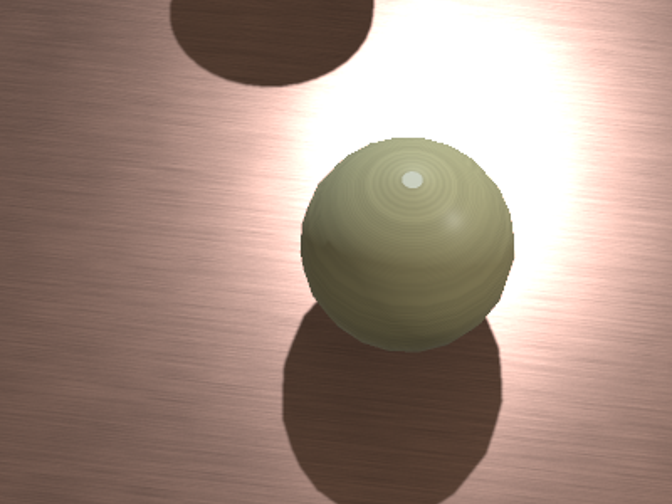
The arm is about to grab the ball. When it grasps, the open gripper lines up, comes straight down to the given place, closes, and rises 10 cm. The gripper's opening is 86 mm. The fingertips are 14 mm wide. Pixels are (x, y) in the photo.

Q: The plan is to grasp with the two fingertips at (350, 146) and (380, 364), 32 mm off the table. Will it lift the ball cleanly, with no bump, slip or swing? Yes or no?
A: Yes
